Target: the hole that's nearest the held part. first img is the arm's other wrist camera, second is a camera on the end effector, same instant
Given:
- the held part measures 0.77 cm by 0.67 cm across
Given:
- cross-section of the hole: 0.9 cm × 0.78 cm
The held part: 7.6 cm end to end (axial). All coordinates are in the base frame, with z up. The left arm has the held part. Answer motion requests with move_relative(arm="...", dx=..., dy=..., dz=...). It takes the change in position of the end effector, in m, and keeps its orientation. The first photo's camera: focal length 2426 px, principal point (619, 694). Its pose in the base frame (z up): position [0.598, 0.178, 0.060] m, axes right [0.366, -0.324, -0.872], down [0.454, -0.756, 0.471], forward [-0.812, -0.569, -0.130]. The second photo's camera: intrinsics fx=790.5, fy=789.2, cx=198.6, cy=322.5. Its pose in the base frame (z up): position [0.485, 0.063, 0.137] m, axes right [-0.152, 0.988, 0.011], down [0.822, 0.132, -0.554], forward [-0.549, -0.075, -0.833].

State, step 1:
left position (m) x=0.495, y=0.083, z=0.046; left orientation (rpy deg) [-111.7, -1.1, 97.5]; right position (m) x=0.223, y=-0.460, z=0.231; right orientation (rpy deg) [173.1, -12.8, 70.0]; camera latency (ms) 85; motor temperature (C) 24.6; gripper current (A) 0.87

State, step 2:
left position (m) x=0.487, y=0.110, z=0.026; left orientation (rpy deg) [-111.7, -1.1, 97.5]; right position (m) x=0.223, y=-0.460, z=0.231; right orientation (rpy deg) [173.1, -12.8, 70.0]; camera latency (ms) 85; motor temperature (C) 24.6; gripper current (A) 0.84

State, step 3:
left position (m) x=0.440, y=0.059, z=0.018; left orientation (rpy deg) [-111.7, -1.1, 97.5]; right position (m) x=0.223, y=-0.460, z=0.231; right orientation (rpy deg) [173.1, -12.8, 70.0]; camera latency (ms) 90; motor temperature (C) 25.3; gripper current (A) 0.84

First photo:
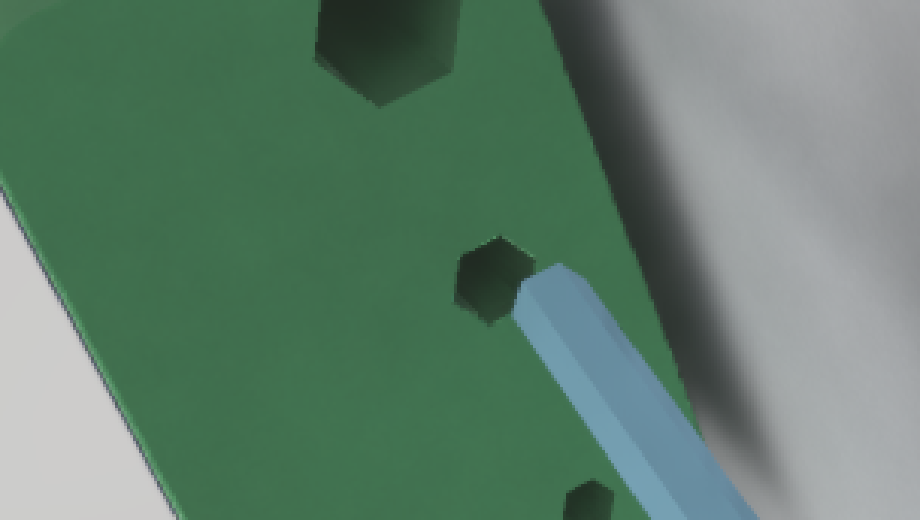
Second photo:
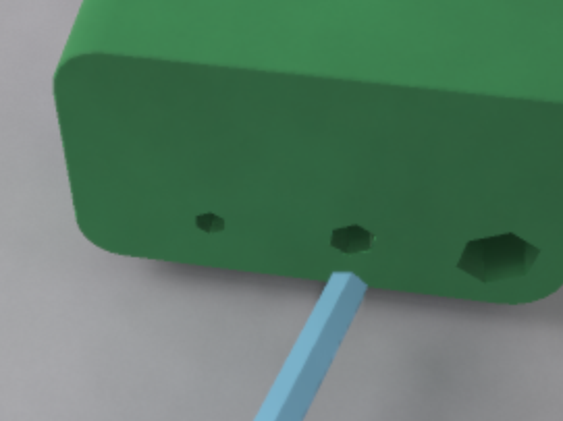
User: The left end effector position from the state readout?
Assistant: x=0.440, y=0.059, z=0.018
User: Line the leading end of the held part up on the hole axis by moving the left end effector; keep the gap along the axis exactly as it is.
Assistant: move_relative(arm="left", dx=0.000, dy=0.000, dz=0.003)
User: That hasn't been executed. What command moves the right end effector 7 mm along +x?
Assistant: move_relative(arm="right", dx=0.007, dy=0.000, dz=0.000)
